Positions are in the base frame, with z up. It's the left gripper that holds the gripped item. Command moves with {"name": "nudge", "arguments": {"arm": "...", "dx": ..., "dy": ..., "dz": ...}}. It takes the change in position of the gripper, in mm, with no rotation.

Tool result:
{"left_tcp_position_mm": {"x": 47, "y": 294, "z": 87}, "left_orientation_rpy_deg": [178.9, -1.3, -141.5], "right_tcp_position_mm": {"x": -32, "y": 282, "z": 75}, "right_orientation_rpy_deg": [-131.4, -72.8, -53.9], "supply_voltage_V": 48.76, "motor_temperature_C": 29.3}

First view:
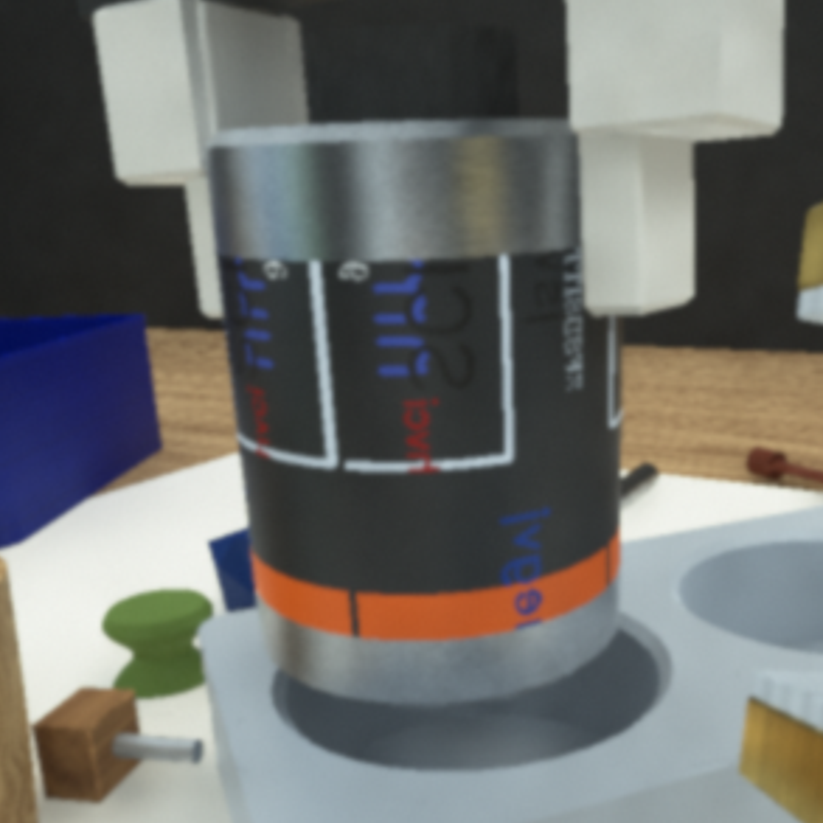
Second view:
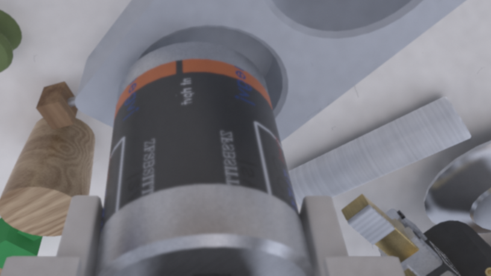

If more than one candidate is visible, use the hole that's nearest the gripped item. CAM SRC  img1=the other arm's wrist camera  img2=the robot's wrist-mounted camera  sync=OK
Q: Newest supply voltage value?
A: 48.76 V
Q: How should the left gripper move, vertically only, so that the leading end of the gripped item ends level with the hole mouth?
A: {"name": "nudge", "arguments": {"arm": "left", "dx": 0, "dy": 0, "dz": -6}}
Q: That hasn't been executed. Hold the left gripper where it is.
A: {"name": "nudge", "arguments": {"arm": "left", "dx": 0, "dy": 0, "dz": 0}}
